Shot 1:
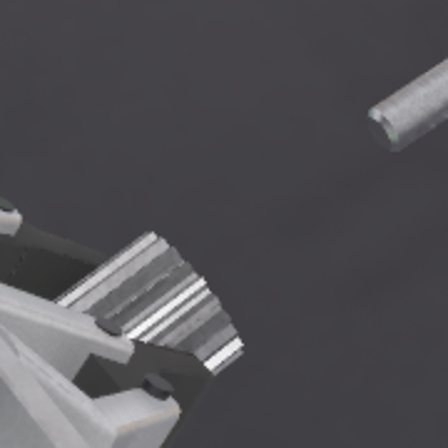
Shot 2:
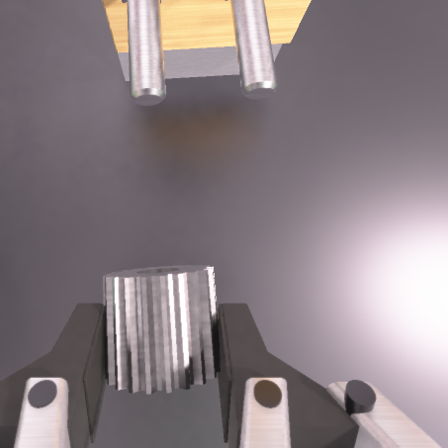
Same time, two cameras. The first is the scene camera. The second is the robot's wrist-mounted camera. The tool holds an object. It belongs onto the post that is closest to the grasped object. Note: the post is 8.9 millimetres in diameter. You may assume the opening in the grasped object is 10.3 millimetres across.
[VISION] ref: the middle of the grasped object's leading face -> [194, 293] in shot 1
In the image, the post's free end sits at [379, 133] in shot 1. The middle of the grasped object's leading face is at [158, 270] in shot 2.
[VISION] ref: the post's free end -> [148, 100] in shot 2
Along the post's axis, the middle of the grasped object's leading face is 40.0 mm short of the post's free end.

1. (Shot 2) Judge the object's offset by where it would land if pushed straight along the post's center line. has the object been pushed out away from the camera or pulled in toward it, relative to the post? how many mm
pushed out away from the camera, 6.8 mm
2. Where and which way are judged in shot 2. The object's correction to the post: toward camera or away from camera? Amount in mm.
Toward camera, 6.8 mm.
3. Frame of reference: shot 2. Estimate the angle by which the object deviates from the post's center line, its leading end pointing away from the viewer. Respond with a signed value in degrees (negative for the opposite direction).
-5
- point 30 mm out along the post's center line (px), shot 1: [234, 230]
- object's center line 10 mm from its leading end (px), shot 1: [143, 332]
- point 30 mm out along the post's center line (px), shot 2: [154, 223]
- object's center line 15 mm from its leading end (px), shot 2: [162, 340]
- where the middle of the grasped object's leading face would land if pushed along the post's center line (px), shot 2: [150, 111]
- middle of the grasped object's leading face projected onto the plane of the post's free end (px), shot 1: [386, 162]
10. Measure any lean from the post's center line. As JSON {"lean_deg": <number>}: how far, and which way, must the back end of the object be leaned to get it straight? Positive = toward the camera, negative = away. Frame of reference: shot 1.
{"lean_deg": 3}
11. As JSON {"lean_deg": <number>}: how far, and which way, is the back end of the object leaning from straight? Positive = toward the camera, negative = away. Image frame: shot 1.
{"lean_deg": -3}
